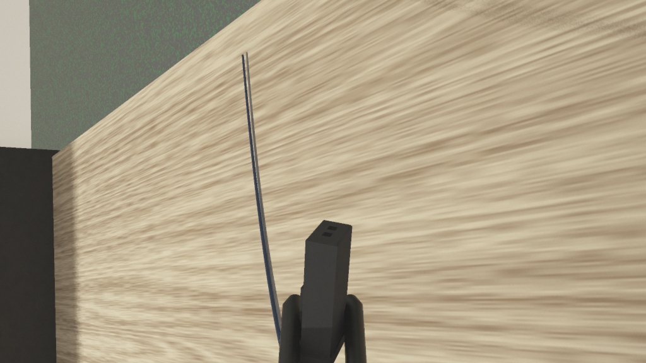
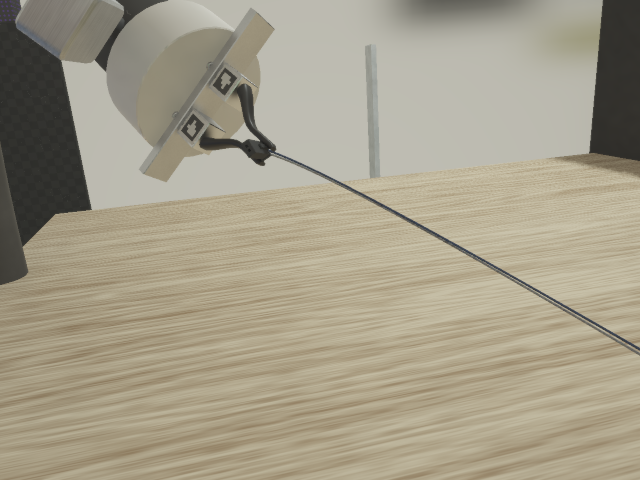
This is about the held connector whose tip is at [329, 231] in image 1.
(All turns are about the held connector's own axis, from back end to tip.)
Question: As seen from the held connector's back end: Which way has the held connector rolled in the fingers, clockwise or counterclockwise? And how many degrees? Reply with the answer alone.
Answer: 19° counterclockwise
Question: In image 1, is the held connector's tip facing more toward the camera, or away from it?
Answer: Toward
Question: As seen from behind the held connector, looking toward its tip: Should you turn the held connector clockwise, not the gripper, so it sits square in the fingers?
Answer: Yes
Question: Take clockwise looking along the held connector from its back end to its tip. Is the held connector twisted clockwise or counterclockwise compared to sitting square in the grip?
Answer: Counterclockwise
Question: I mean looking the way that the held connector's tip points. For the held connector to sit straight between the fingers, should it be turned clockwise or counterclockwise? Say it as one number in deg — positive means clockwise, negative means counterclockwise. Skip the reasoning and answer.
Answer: +19
